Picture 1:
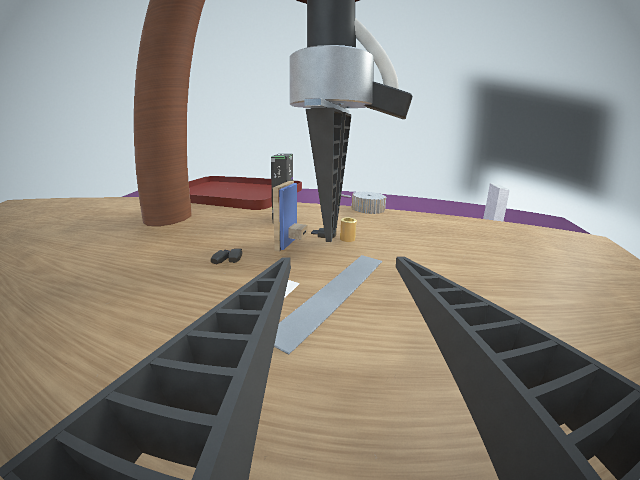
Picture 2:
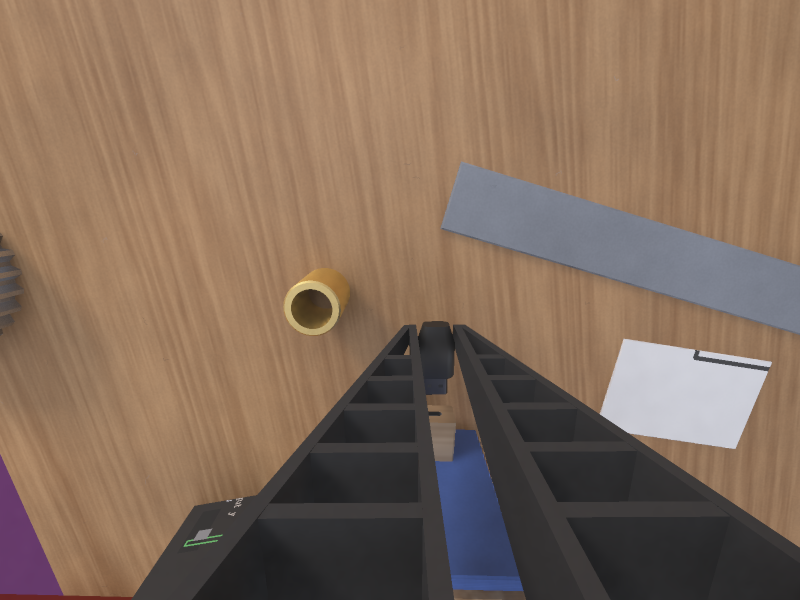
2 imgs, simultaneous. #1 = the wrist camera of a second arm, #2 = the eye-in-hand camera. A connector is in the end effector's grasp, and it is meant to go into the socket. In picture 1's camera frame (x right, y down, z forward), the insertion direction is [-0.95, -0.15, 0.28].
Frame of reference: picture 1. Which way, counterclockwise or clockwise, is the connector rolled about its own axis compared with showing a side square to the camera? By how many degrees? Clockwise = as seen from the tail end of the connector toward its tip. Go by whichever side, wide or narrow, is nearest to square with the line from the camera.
Can't tell exactly from this view: probably between 22° clockwise and 35° counterclockwise. A closer look or another angle would help.

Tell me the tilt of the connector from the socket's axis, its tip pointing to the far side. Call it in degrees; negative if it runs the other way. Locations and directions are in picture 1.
-1
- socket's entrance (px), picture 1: [304, 232]
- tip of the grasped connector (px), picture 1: [312, 231]
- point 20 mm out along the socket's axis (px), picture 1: [322, 235]
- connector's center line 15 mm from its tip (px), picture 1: [326, 233]
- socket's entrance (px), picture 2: [429, 413]
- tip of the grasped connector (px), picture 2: [434, 393]
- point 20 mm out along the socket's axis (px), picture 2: [432, 358]
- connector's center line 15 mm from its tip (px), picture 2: [435, 351]
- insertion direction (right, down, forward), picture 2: [-0.03, 0.97, 0.25]
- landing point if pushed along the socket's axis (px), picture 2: [433, 417]
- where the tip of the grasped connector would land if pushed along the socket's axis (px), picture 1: [304, 230]

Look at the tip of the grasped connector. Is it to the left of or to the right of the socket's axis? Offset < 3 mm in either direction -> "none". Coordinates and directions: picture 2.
none

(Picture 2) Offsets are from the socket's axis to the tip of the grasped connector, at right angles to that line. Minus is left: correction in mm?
-1.5 mm
